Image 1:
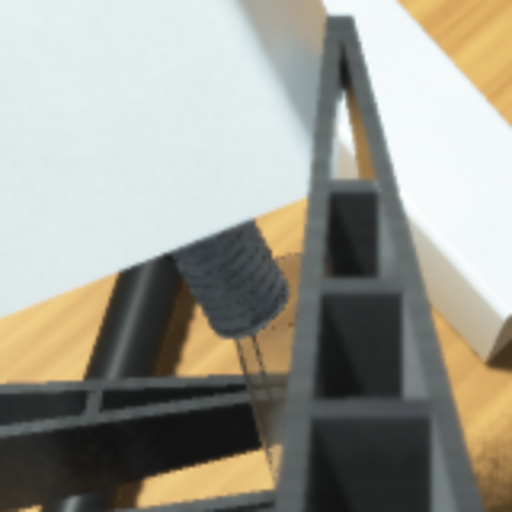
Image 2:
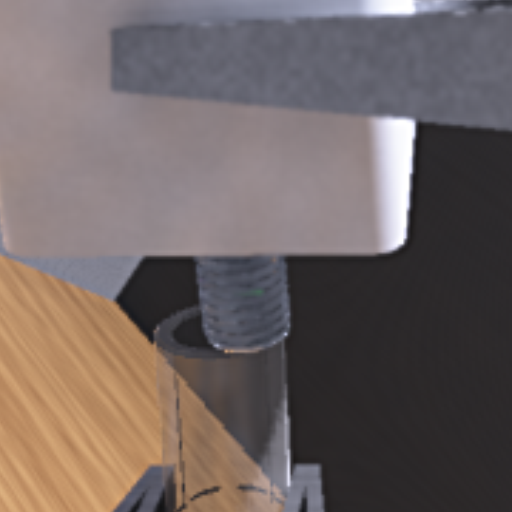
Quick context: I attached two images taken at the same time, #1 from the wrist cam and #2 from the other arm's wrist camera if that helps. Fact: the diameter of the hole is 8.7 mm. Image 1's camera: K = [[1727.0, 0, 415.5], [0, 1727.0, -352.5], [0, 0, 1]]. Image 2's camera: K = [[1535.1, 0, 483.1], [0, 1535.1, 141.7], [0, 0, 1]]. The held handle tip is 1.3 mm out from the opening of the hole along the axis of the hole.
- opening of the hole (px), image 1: [288, 291]
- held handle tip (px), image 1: [251, 309]
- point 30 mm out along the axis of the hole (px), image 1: [215, 10]
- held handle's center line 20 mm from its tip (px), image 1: [159, 133]
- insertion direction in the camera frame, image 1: [0.19, 0.94, 0.29]
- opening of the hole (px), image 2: [218, 327]
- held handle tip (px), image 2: [247, 328]
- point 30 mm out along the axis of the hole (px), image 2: [200, 12]
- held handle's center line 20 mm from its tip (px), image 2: [227, 136]
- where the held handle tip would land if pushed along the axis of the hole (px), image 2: [248, 341]
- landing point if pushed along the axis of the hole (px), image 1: [254, 321]
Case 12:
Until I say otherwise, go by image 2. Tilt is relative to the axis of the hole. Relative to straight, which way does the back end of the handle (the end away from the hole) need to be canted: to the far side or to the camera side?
Far side
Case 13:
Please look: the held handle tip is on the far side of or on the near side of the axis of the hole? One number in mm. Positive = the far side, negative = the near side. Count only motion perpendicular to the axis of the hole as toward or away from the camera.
-3.6
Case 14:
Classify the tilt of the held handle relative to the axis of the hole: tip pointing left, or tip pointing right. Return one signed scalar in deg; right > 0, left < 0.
3
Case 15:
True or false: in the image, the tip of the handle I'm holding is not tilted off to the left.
True
